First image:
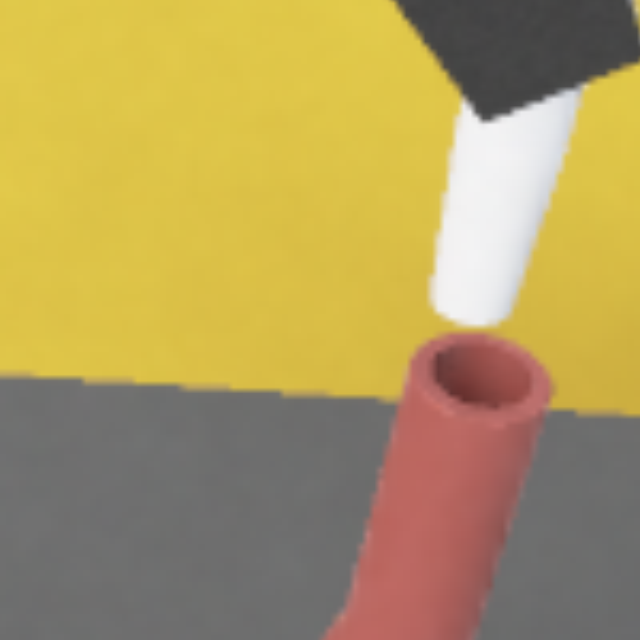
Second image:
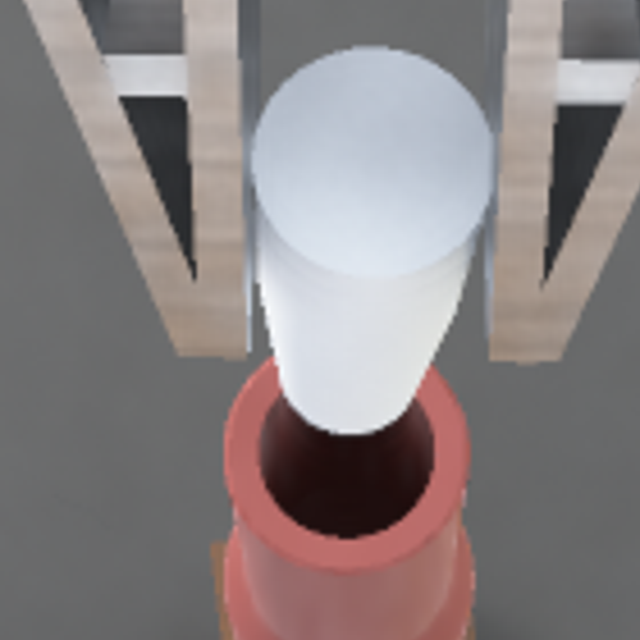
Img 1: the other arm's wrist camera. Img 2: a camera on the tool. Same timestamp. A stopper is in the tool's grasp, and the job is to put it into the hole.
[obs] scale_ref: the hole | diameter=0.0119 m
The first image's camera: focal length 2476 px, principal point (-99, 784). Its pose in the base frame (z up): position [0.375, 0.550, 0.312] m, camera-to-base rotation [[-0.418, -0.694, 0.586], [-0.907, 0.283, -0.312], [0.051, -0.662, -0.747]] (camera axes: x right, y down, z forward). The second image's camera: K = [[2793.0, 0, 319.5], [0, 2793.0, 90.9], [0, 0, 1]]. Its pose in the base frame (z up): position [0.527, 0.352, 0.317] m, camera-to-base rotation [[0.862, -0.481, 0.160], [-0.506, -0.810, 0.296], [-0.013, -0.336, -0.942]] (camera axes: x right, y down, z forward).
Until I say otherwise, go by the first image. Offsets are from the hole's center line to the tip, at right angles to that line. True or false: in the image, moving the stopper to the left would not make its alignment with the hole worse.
False
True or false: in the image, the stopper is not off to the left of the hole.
False
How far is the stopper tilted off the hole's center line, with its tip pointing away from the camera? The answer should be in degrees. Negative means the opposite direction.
-2
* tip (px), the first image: (471, 301)
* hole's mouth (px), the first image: (481, 374)
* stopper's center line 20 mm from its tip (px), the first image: (509, 145)
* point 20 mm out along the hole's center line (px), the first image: (522, 231)
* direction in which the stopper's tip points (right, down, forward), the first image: [-0.04, 0.69, 0.72]
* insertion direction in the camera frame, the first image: [-0.05, 0.66, 0.75]
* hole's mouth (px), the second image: (346, 450)
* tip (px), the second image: (350, 364)
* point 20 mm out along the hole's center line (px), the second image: (345, 378)
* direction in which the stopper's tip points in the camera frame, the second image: [-0.02, 0.35, 0.94]
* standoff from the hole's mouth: 10 mm
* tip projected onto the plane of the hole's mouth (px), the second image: (350, 400)
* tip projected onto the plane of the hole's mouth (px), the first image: (452, 370)
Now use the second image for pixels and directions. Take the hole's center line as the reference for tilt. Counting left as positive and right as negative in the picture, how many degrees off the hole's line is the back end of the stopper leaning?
-2°
